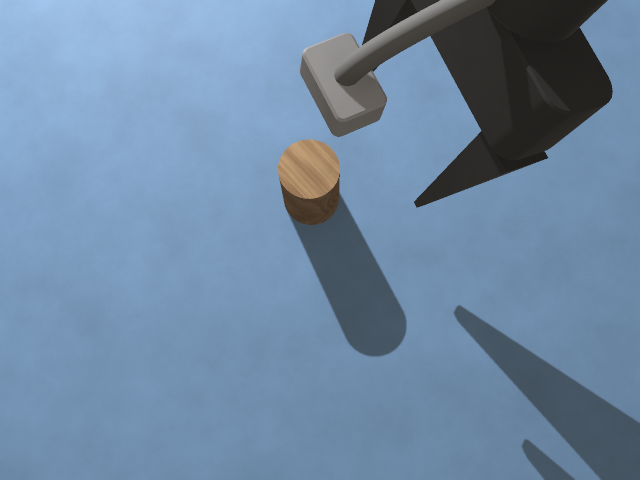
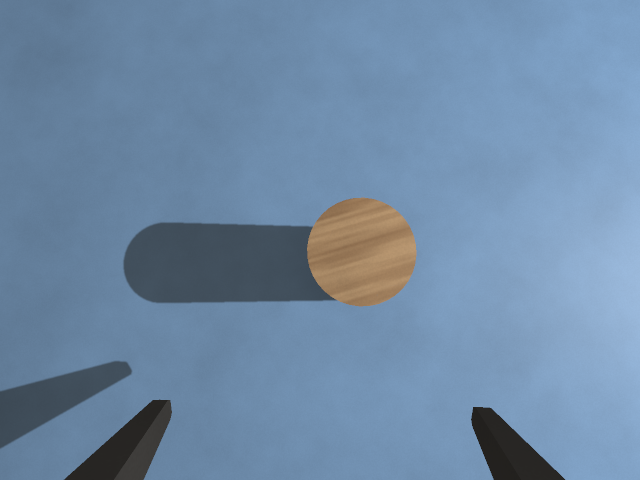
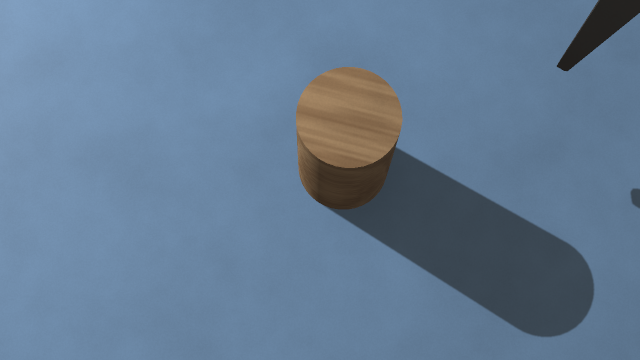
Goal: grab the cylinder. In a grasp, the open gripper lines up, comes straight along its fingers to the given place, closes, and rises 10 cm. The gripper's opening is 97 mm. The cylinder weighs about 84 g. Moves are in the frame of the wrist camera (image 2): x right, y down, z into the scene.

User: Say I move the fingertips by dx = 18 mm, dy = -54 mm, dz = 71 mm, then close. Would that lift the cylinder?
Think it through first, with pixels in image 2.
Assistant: Open fingertips: (260, 239) and (450, 243)
Their height above the table: 51 mm
Way in: clear.
The fingers overlap it by 35 mm from their tips.
Width at the pads: 46 mm
Once gripped, the pads press on it head-on.
Weight: about 84 g
Center of mass: (354, 258)
The pads can hold that.
Answer: Yes.

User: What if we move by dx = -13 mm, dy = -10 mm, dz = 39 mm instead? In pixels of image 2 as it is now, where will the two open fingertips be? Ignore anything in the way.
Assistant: (175, 342) and (403, 346)

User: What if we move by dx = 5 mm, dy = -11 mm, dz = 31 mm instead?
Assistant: (213, 345) and (453, 350)

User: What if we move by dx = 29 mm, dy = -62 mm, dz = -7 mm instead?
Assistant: (257, 213) and (577, 219)

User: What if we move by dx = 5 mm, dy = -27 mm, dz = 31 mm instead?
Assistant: (213, 306) and (454, 311)
